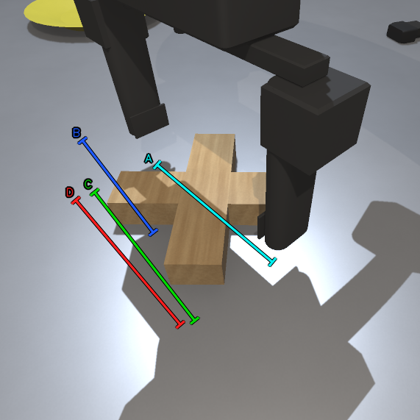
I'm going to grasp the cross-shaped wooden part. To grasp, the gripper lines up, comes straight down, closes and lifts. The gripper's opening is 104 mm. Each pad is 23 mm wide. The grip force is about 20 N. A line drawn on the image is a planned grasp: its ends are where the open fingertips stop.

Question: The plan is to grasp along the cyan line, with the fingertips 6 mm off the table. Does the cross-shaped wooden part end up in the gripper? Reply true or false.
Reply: true
